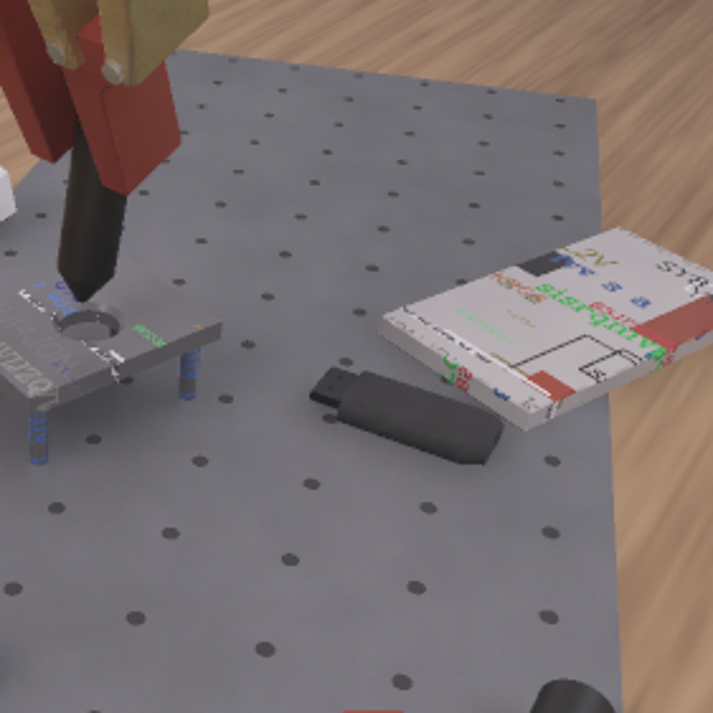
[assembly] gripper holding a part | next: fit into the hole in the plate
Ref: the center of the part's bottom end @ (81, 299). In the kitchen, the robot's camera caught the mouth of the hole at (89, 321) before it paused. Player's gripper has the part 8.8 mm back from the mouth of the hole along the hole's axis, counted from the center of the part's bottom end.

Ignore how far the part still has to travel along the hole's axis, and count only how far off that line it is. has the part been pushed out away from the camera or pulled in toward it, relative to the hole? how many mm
pulled in toward the camera, 4 mm

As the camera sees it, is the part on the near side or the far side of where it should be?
the near side

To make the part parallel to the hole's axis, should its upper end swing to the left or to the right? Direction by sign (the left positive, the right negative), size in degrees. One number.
+8

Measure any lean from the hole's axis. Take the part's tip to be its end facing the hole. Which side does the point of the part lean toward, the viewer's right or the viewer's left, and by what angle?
The viewer's left, 8°

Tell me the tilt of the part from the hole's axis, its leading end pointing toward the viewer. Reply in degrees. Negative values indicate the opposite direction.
+1

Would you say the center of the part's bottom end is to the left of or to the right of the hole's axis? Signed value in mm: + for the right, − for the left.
-2

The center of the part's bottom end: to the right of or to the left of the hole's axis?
left

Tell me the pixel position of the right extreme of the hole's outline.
(120, 321)

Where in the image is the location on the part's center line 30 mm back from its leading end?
(97, 190)

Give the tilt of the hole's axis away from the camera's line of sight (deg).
58 degrees

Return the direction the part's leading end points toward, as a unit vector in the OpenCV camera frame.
[-0.14, 0.80, 0.59]

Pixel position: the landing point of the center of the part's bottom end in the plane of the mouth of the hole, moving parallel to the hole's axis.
(81, 329)

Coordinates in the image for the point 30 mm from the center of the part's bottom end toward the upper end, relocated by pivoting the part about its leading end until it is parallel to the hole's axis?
(80, 190)
